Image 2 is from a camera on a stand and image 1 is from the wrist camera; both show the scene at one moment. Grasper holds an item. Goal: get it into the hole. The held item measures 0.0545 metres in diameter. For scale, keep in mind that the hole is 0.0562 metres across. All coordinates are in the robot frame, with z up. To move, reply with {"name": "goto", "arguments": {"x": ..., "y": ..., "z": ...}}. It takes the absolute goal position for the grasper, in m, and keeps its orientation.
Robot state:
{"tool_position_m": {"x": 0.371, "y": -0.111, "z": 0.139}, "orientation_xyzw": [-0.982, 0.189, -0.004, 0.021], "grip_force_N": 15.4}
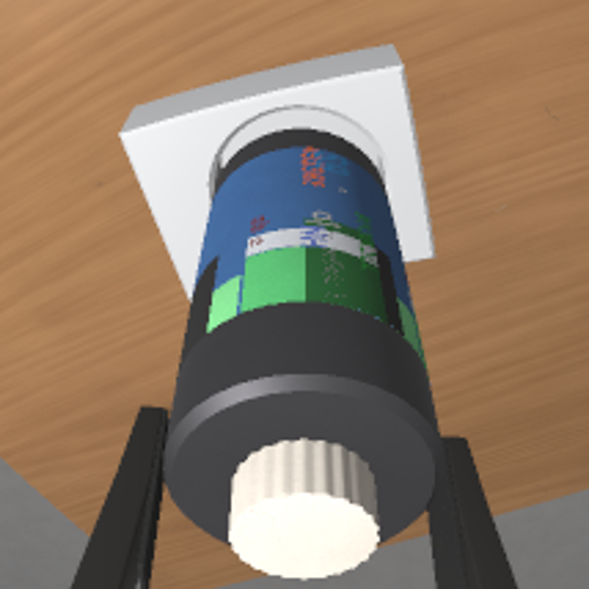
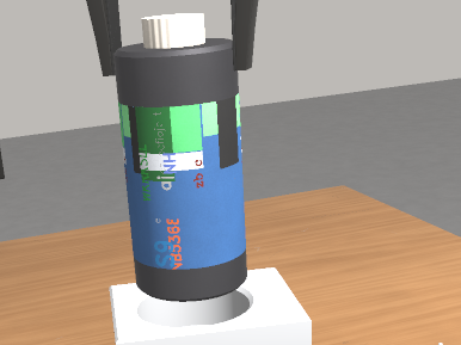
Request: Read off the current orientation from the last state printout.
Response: [-0.982, 0.189, -0.004, 0.021]
